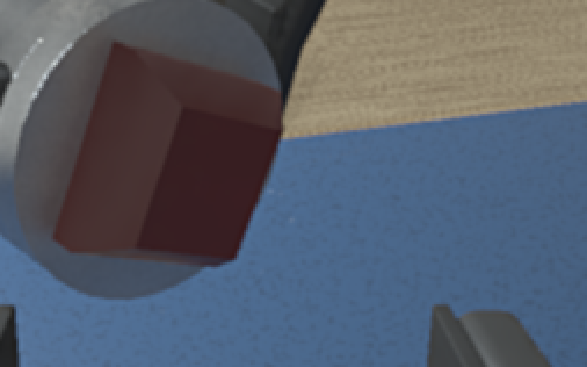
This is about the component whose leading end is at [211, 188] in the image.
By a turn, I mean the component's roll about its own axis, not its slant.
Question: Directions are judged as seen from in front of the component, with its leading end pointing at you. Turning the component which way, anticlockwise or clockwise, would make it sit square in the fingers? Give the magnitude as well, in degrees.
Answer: 13 degrees anticlockwise
